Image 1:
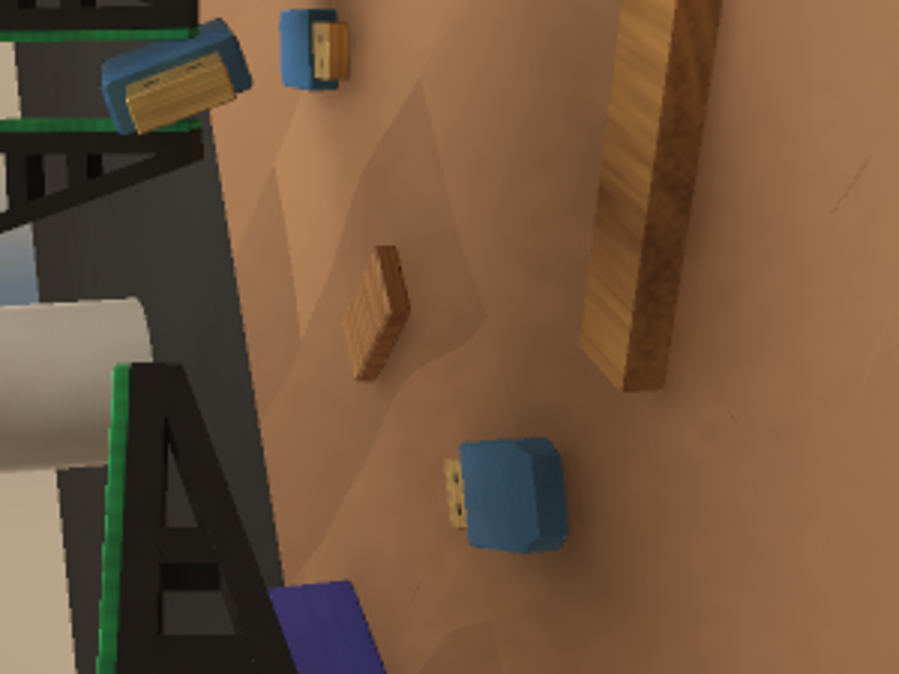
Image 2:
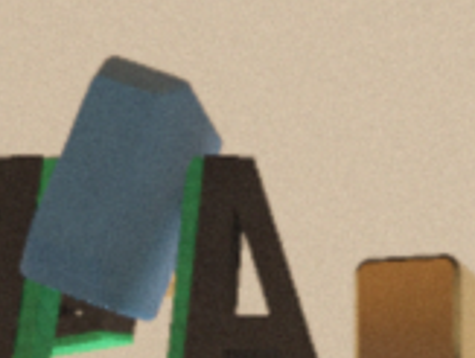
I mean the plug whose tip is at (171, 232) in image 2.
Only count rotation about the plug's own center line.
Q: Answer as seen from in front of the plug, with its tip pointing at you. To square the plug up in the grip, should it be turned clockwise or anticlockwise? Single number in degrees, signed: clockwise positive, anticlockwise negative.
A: 19

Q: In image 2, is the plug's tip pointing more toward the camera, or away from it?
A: Away
